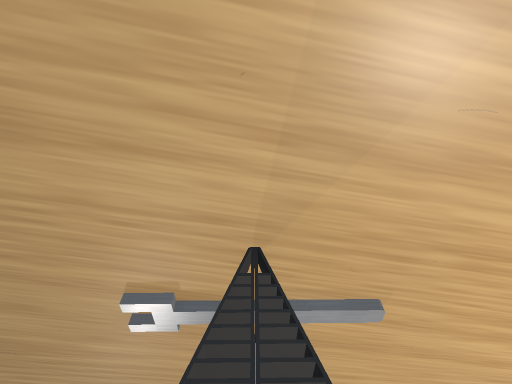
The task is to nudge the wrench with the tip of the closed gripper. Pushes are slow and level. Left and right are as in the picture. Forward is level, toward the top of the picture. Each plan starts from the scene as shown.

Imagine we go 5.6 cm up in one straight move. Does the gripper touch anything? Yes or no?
No

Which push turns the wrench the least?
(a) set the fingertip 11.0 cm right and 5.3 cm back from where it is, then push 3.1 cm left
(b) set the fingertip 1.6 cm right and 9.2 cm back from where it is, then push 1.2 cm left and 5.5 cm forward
(a)

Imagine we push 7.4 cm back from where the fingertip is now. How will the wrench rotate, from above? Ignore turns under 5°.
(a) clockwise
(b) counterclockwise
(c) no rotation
a

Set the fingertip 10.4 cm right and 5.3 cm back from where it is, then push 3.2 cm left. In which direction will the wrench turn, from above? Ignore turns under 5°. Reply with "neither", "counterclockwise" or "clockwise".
neither

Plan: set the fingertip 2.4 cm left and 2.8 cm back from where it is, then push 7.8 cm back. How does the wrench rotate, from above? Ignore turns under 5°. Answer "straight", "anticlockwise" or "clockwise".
anticlockwise

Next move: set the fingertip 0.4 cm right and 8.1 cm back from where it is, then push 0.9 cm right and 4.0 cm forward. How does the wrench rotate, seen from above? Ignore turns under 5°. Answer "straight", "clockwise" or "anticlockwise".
anticlockwise

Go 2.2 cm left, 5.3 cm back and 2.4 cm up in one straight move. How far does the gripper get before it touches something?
All the way

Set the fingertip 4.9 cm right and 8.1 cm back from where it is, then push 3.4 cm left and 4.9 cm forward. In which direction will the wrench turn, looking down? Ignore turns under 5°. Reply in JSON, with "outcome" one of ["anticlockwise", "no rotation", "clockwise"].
{"outcome": "anticlockwise"}
